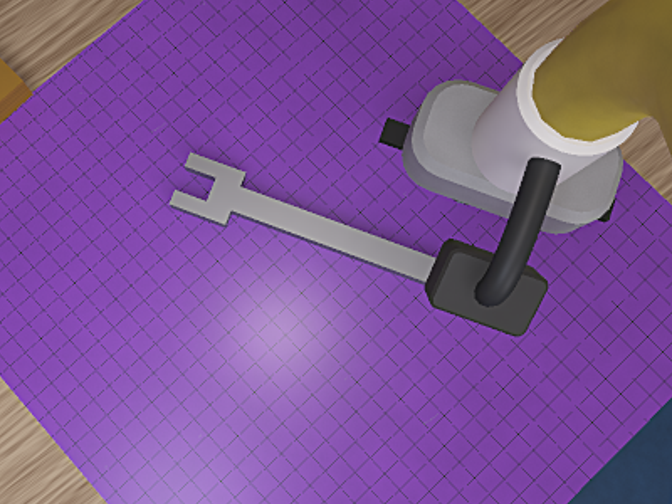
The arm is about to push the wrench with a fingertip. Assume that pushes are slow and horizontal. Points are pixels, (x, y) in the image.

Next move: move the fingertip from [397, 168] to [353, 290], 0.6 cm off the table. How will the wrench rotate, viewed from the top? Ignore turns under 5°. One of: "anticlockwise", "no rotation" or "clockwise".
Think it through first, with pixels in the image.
In the image, it goes mostly down.
The center of mass is at [312, 228].
The push's line passes right of the center of mass.
Pushing down, right of the center of mass, turns it clockwise.
Answer: clockwise
